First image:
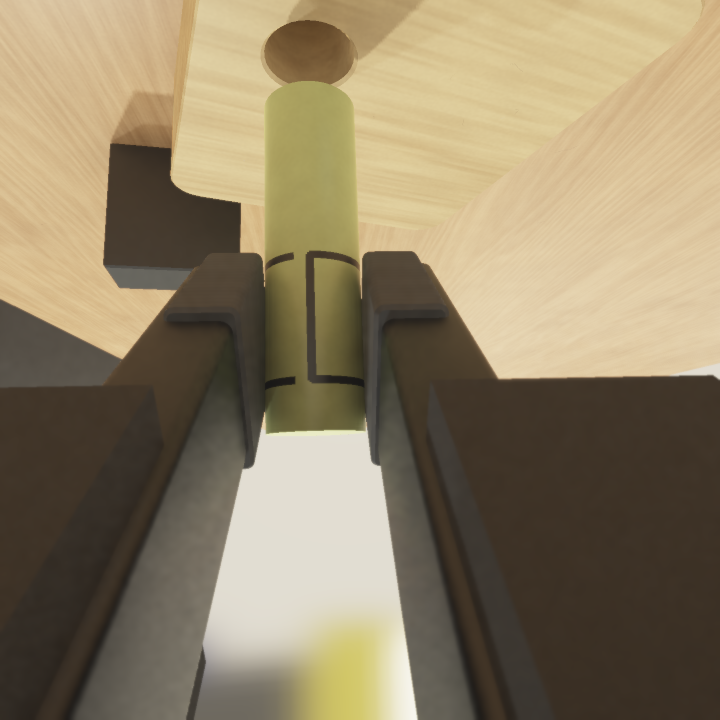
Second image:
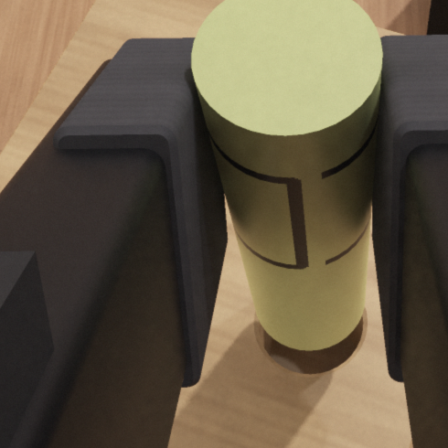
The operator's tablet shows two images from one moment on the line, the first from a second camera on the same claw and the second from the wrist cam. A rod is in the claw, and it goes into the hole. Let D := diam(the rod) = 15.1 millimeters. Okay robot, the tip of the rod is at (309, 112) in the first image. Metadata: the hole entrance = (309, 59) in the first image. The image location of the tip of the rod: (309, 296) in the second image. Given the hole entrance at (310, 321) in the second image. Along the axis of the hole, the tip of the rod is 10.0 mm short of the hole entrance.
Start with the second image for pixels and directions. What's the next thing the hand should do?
It's lined up and straight, so guide it straight in.

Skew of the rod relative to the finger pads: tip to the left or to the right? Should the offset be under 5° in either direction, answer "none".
none
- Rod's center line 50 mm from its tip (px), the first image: (315, 410)
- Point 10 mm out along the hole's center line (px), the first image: (310, 112)
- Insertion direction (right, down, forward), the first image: [-0.03, -0.98, 0.18]
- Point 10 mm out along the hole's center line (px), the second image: (308, 296)
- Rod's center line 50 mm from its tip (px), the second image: (289, 79)
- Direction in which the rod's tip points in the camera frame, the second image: [-0.01, 0.44, 0.90]
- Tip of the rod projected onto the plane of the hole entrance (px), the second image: (311, 321)
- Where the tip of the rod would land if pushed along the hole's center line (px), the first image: (308, 59)
